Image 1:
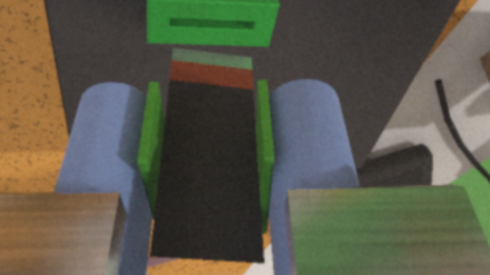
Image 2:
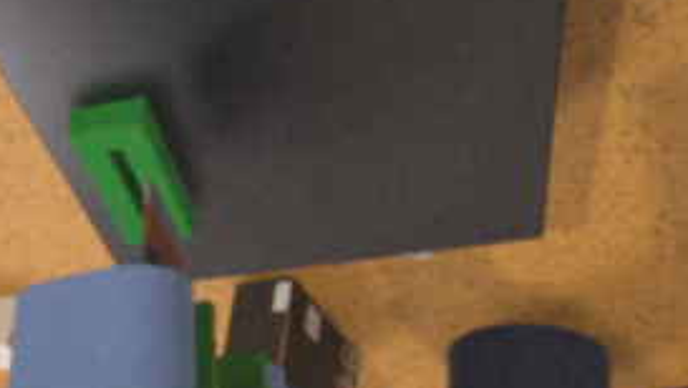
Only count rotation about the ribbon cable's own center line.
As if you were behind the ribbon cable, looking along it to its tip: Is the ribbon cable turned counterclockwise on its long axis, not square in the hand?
No
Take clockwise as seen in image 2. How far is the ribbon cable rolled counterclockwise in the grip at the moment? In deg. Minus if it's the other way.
-10.0
